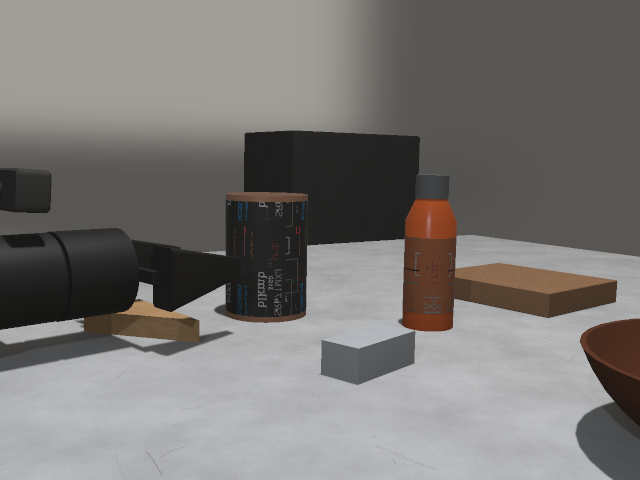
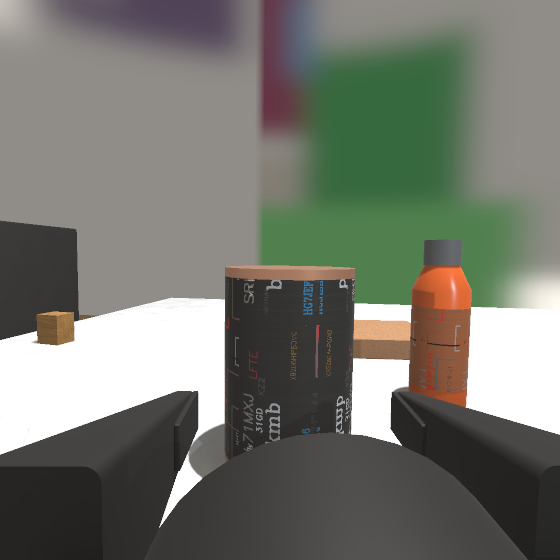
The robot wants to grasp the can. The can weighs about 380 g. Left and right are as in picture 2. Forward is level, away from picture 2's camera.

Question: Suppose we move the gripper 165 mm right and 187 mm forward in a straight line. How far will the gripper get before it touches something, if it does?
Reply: About 43 mm
